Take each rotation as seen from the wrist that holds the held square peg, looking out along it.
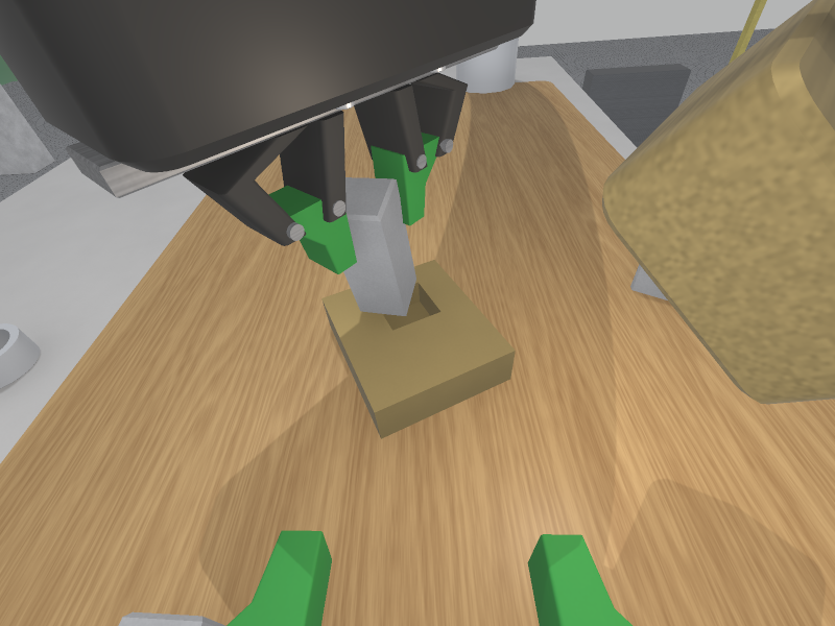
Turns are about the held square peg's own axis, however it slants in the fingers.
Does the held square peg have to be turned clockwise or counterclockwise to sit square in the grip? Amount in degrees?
clockwise, 27°
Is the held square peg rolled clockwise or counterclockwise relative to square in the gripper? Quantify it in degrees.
counterclockwise, 27°
